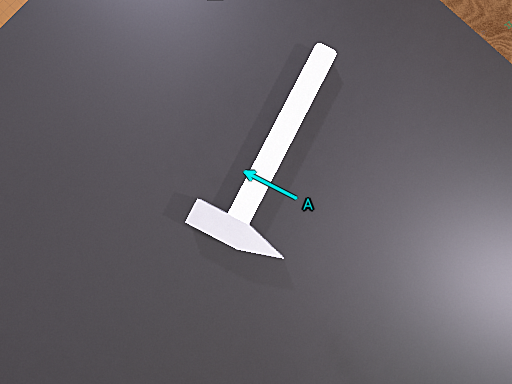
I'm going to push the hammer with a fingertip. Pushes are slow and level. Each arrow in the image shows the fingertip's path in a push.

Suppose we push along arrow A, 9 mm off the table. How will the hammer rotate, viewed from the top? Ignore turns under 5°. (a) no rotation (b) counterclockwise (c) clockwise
b
